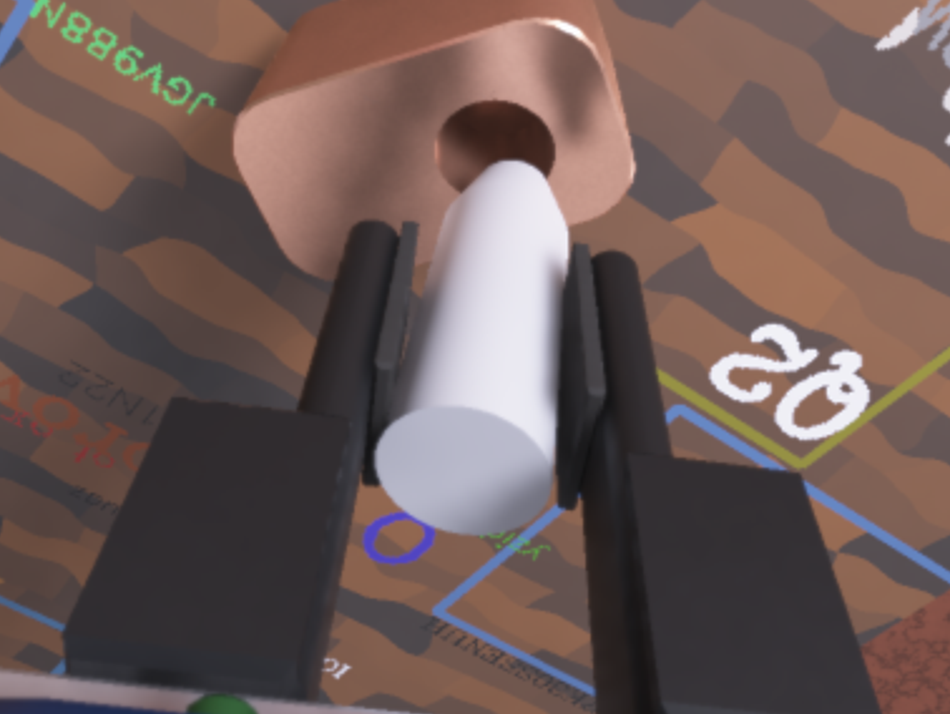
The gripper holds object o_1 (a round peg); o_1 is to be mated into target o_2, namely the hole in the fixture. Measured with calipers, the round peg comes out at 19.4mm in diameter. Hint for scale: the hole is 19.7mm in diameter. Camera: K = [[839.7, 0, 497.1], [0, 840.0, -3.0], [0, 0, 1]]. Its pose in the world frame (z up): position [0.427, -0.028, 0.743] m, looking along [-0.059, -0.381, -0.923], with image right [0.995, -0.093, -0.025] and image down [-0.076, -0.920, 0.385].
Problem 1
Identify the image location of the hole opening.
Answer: [495, 152]

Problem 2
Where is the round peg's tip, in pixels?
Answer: [512, 191]

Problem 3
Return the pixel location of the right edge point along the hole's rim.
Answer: [555, 154]

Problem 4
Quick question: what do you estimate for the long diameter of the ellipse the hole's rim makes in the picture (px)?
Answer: 121 px

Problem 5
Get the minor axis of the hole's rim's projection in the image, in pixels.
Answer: 102 px

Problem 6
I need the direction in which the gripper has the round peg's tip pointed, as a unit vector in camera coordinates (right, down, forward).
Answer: [0.12, -0.37, 0.92]

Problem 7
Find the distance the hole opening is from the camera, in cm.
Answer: 13.9 cm

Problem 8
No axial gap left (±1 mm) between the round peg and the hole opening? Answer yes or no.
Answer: Yes

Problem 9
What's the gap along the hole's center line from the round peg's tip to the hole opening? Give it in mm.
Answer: 1 mm

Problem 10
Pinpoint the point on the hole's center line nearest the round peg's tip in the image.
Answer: [494, 155]

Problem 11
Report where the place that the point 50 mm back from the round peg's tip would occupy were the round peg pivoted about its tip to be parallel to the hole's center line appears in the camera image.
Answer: [509, 463]

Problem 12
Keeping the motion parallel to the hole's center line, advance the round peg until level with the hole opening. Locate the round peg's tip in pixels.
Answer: [512, 189]

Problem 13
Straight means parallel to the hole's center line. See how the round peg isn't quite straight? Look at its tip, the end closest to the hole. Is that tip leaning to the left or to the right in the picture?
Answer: Right

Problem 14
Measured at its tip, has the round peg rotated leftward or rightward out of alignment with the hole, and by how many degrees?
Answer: Rightward, 6°

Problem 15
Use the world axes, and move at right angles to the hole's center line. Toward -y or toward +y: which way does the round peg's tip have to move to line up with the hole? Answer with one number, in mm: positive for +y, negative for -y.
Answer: 7

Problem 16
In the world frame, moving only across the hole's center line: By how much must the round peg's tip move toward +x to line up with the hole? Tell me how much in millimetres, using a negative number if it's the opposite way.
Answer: -2

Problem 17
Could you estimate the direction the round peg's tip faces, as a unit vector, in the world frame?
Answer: [0.09, -0.02, -1.00]

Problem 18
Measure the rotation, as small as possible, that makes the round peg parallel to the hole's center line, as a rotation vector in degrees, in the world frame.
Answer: [1, 5, 0]

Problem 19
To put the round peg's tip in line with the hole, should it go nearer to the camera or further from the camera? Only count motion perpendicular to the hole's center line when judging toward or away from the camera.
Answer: Nearer

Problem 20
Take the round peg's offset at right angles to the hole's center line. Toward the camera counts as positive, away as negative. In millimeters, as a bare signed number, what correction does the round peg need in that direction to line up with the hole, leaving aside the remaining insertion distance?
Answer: 7

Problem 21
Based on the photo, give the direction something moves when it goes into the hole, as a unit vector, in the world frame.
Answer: [0.00, 0.00, -1.00]
